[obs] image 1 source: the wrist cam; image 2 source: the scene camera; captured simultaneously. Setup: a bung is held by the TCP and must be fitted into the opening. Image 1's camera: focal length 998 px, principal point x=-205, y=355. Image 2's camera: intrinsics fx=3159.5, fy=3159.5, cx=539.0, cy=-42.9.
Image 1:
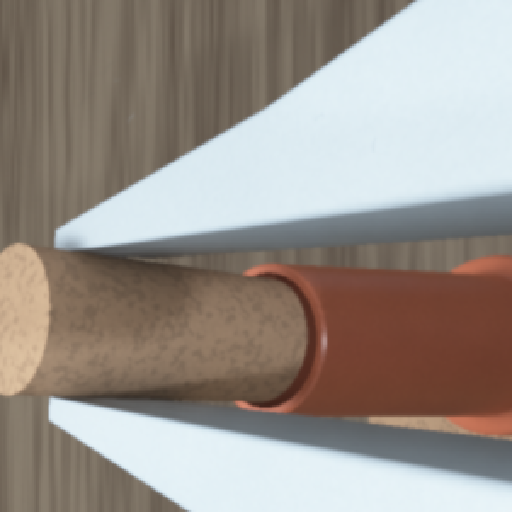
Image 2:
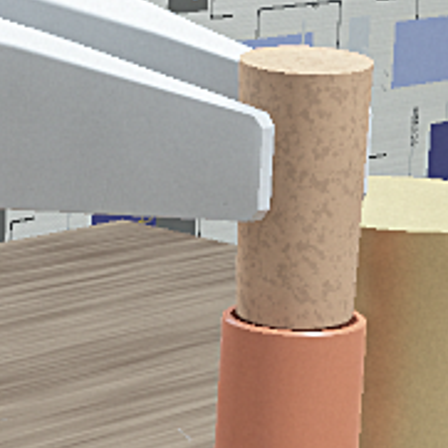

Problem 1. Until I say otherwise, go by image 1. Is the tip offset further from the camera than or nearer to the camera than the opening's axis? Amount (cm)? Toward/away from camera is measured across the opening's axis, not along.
0.00 cm
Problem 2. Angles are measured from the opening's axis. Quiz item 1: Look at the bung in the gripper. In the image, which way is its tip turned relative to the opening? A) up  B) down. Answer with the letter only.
B
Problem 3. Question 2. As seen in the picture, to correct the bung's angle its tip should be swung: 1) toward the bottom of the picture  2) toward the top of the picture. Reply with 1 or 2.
2
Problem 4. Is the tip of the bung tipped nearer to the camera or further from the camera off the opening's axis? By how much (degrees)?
2 degrees nearer
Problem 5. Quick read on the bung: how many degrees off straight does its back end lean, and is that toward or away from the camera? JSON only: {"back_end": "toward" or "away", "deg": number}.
{"back_end": "away", "deg": 2}
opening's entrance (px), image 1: x=263, y=340
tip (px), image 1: x=259, y=340
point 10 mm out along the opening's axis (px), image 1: x=211, y=339
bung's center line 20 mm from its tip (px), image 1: x=151, y=331
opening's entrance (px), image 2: x=294, y=316
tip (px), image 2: x=294, y=311
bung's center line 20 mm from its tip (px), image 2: x=300, y=198
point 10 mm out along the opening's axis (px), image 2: x=298, y=258
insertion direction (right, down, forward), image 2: [-0.07, 0.99, 0.12]
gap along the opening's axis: 0.07 cm
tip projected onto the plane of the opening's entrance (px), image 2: x=294, y=316
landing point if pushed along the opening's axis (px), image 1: x=263, y=340
